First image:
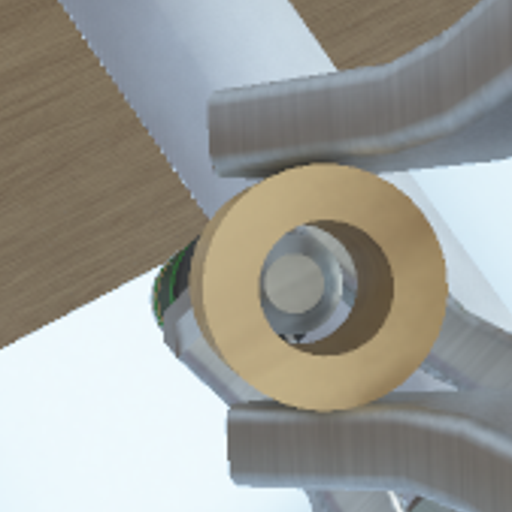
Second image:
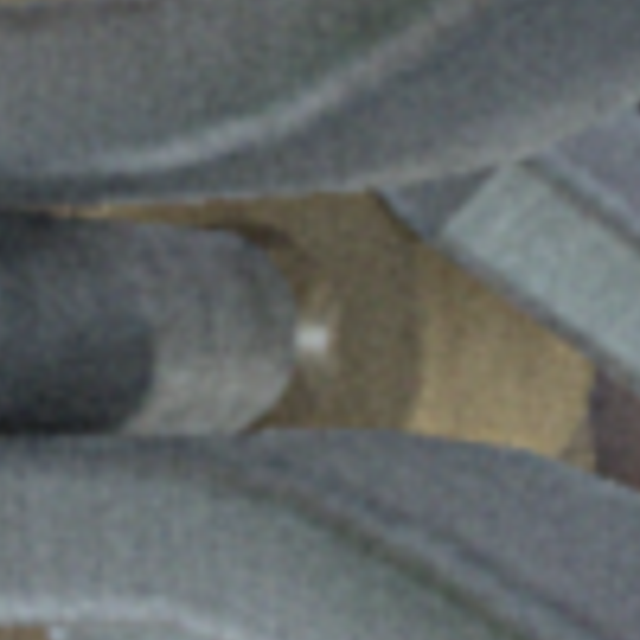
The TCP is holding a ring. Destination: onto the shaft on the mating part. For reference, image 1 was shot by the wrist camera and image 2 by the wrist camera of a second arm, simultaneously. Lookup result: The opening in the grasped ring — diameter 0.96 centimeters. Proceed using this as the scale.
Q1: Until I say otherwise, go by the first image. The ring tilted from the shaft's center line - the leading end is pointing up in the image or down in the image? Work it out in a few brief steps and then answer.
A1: Leading end at [297, 284]
10 mm back along its center line: [314, 286]
If it were straight, that would be at [313, 281]
The difference has a component of 4.8 px down in the image
At about 13.38 px/mm, that's 4.8 / 13.38 = 0.4 mm
Its rear end leans asin(0.4 / 10) = 2° that way, so its leading end points up in the image
=> Up
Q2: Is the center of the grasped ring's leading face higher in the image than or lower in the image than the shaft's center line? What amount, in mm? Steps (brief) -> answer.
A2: Leading end at [297, 284], shaft at [294, 283]
Gap along the axis ≈ 0.5 mm
Pushed straight on, it lands at [297, 284]
Its miss has a component of 0.7 px down in the image
Scale that way ≈ 12.35 px/mm
Offset = 0.7 / 12.35 = 0.1 mm
=> 0.1 mm lower
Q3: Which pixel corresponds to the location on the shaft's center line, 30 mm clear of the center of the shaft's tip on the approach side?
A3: [350, 274]
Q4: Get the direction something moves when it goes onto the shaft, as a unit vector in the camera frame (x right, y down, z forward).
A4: [-0.16, -0.05, 0.98]
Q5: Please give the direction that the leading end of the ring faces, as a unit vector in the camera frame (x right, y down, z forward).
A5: [-0.17, -0.09, 0.98]
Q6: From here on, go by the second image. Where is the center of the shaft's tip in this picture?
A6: [227, 334]
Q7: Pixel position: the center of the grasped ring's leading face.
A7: [236, 337]
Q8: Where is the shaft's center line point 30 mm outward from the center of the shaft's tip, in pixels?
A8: [520, 350]
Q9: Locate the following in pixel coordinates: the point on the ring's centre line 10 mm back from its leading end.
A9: [350, 337]
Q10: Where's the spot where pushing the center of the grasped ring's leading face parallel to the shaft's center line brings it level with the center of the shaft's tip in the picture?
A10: [231, 336]
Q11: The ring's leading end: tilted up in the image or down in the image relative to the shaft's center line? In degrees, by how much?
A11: 1° down
